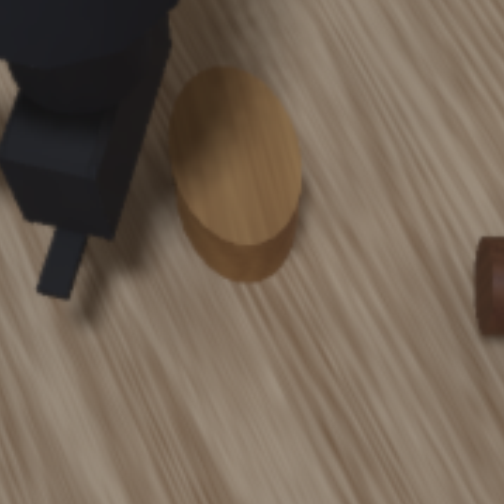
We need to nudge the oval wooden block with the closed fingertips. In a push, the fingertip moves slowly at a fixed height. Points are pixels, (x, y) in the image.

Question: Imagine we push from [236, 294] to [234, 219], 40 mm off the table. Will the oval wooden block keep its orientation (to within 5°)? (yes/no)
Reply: yes
